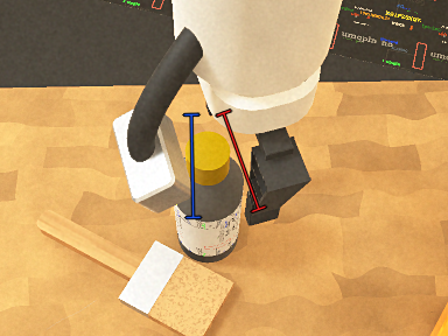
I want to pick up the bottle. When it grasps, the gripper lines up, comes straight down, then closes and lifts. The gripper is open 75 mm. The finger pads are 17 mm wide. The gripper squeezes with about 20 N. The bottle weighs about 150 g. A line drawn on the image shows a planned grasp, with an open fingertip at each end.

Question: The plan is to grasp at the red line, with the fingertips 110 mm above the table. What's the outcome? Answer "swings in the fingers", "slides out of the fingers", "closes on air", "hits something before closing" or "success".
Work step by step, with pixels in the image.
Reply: Open fingertips: [223, 113] and [258, 209]
Way in: clear.
The fingers overlap it by 19 mm from their tips.
They meet a corner or a slope.
That's too steep for friction to hold.
Answer: slides out of the fingers
